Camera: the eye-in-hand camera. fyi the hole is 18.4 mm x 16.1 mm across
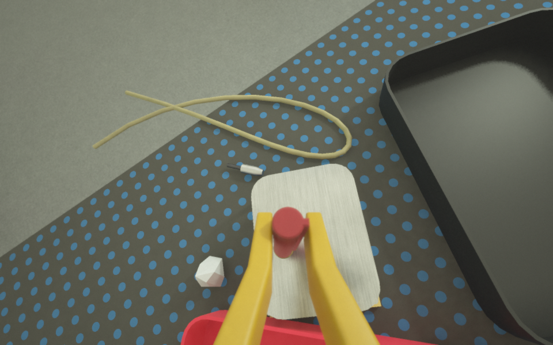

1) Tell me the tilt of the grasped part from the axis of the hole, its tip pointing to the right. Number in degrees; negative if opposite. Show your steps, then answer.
Tip at (283, 248)
50 mm back along its center line: (285, 238)
If it were straight, that would be at (268, 240)
The difference has a component of 16.8 px to the right
At about 1.66 px/mm, that's 16.8 / 1.66 = 10.1 mm
Its back end leans asin(10.1 / 50) = 12° that way, so its tip points to the left
So: -12
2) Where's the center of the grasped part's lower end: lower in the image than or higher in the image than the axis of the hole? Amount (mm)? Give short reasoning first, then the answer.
Tip at (283, 248), hole at (283, 247)
Gap along the axis ≈ 1.9 mm
Pushed straight in, it lands at (283, 248)
Its miss has a component of 0.8 px toward the bottom of the picture
Scale that way ≈ 1.34 px/mm
Offset = 0.8 / 1.34 = 0.6 mm
So: 0.6 mm lower
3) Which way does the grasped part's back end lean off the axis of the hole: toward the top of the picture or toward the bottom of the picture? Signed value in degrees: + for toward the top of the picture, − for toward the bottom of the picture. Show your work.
Tip at (283, 248)
50 mm back along its center line: (285, 238)
If it were straight, that would be at (268, 240)
The difference has a component of 2.0 px toward the top of the picture
At about 1.73 px/mm, that's 2.0 / 1.73 = 1.2 mm
Its back end leans asin(1.2 / 50) = 1° that way, so its tip points toward the bottom of the picture
So: 1
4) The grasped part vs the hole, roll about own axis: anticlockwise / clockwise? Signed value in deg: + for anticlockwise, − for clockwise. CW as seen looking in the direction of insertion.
-7
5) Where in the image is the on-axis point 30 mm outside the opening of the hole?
(275, 243)
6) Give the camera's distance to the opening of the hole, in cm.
21.2 cm
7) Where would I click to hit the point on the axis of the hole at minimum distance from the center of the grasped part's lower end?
(283, 247)
